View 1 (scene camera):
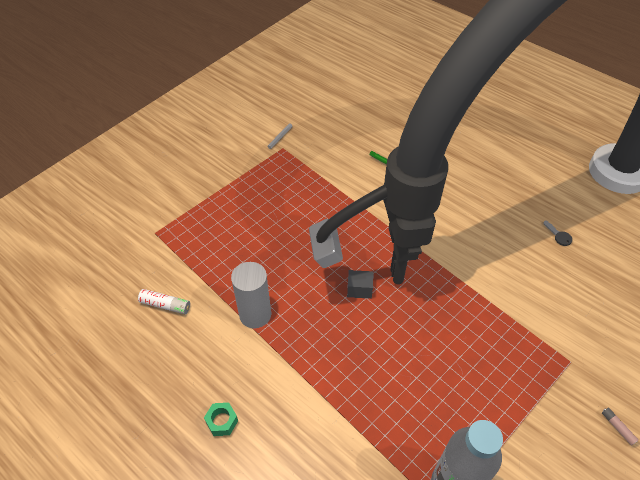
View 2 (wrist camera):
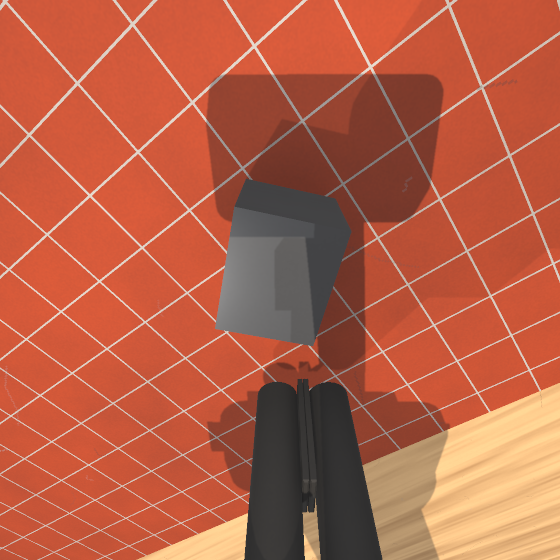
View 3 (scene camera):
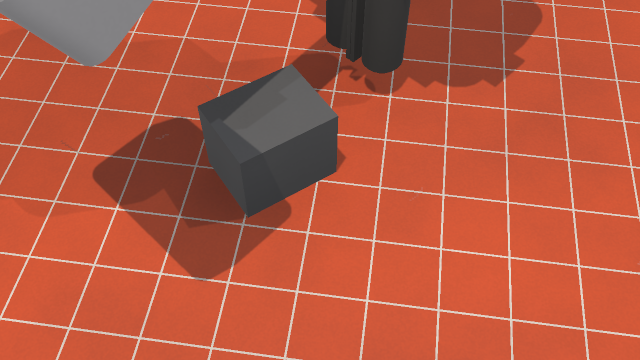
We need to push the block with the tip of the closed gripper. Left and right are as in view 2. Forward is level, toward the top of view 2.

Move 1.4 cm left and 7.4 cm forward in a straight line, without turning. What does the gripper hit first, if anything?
The block
